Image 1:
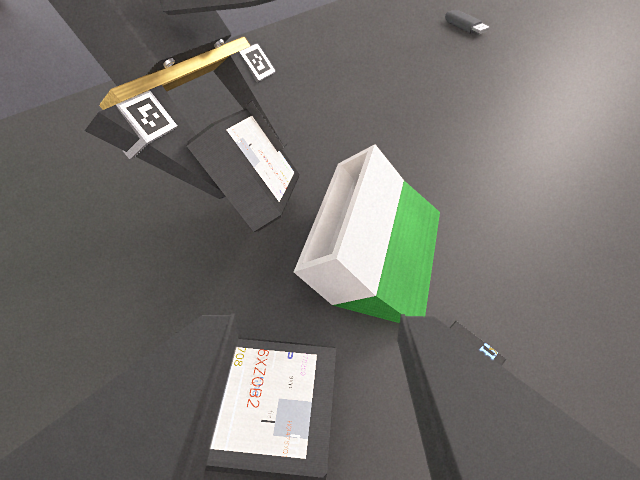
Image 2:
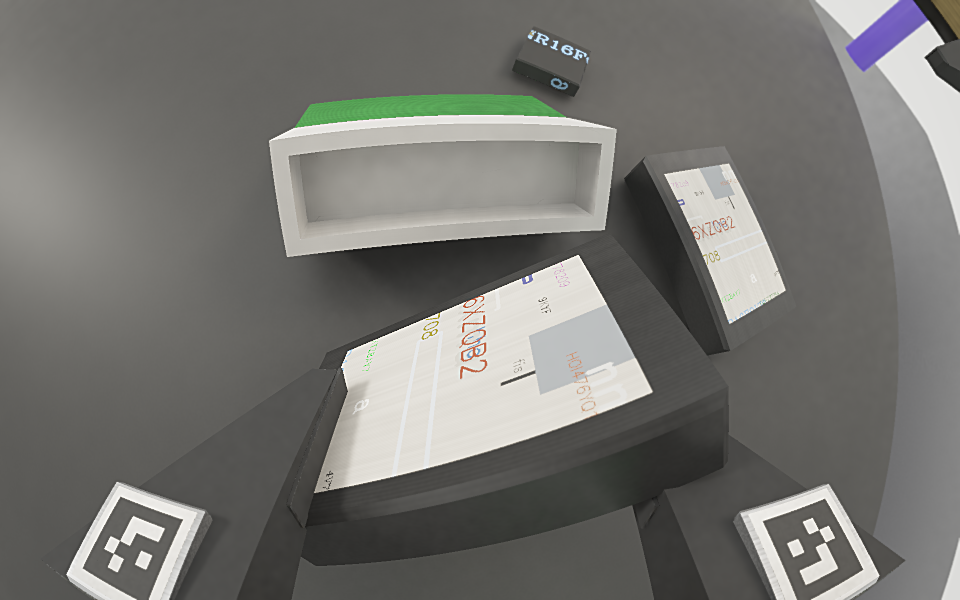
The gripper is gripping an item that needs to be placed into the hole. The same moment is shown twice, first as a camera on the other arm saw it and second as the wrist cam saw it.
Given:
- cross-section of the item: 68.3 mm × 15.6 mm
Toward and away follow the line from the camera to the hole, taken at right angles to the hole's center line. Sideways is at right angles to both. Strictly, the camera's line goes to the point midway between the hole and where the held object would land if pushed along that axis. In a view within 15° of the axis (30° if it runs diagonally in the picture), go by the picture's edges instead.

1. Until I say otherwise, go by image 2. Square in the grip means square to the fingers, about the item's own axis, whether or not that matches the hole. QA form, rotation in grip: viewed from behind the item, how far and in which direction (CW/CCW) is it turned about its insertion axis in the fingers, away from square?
26° CCW
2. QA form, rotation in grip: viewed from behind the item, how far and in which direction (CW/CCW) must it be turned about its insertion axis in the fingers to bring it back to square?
26° CW
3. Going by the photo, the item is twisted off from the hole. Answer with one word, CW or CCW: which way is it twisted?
CCW
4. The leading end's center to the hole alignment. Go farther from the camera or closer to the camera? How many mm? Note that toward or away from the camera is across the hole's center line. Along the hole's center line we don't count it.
Closer, 24.6 mm
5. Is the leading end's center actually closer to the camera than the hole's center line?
No
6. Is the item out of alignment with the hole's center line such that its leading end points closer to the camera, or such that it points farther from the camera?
Farther
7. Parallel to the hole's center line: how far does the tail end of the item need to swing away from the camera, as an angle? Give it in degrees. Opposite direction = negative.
6
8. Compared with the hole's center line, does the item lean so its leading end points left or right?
Right
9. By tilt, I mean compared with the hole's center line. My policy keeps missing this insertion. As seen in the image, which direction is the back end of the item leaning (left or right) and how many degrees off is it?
Left, 12 degrees
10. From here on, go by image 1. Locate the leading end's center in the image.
(281, 201)
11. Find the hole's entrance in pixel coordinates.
(337, 203)
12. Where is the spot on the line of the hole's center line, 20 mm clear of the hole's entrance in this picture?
(311, 175)
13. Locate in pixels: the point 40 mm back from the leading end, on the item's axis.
(233, 135)
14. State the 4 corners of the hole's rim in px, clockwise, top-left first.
(341, 165), (367, 151), (332, 253), (301, 263)
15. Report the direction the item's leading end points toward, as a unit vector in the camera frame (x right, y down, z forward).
[0.55, 0.77, 0.32]
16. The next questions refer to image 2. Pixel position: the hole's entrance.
(455, 183)
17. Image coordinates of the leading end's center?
(470, 323)
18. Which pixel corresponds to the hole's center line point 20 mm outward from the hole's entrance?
(476, 209)
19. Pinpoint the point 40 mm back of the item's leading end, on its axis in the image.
(469, 476)
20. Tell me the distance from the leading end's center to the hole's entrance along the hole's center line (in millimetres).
15.2 mm
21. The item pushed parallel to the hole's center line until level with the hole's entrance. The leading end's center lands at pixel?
(457, 290)
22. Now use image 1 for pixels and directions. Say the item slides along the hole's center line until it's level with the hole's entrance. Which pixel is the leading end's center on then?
(300, 219)
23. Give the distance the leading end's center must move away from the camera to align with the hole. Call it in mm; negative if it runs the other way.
-18.8
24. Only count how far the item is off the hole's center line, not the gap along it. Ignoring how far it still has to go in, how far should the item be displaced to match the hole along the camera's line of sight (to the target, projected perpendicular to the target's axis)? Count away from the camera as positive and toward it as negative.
-18.8 mm
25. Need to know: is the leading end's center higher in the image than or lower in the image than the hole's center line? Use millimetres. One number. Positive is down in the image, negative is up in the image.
19.6
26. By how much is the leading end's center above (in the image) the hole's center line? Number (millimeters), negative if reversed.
-19.6
